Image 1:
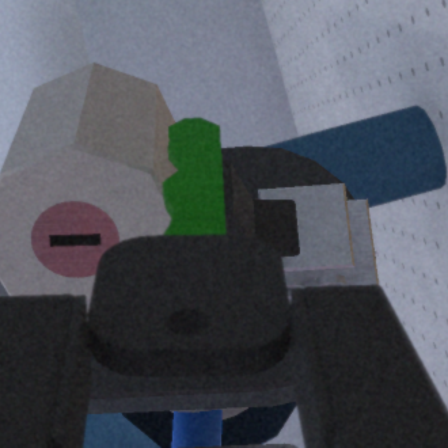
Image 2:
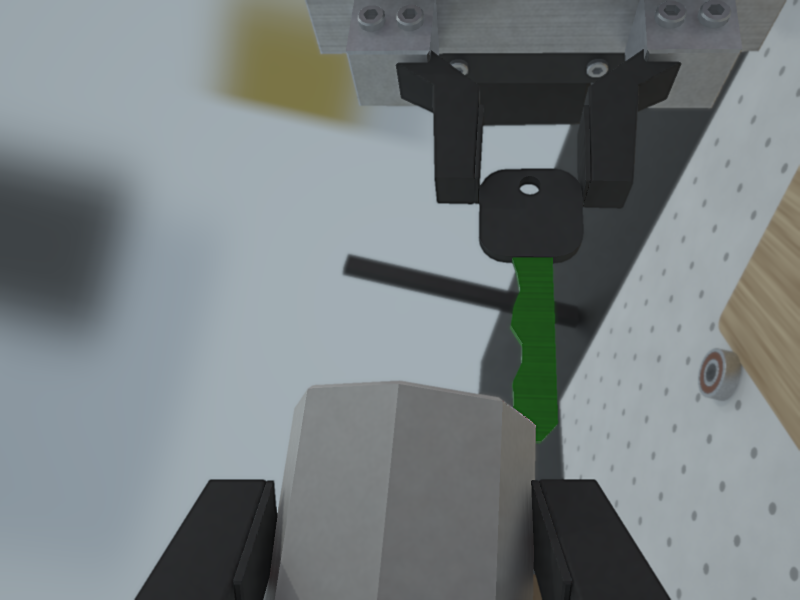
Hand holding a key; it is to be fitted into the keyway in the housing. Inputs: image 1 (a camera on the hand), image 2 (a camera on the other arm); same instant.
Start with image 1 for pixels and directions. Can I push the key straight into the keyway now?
No. Shift the key 16.1 mm left and 21.9 mm farther from the camera. Then push it straight in.

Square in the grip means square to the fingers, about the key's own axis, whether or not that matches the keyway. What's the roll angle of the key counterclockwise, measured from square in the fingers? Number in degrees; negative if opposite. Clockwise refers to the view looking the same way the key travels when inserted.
0

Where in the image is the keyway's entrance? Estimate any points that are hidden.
(75, 240)

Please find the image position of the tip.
(193, 123)

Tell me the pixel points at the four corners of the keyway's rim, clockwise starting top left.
(49, 235), (100, 233), (101, 245), (50, 246)

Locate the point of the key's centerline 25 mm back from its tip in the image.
(191, 209)

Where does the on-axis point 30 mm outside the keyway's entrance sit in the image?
(49, 374)

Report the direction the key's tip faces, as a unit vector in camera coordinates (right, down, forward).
[0.02, -0.32, 0.95]

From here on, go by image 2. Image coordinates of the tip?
(533, 442)

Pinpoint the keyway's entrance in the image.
(405, 411)

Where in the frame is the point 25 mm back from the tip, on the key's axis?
(531, 300)

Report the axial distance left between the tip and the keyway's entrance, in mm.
1.0

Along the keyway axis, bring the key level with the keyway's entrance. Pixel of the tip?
(533, 448)

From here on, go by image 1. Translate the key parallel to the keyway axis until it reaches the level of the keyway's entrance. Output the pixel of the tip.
(192, 120)
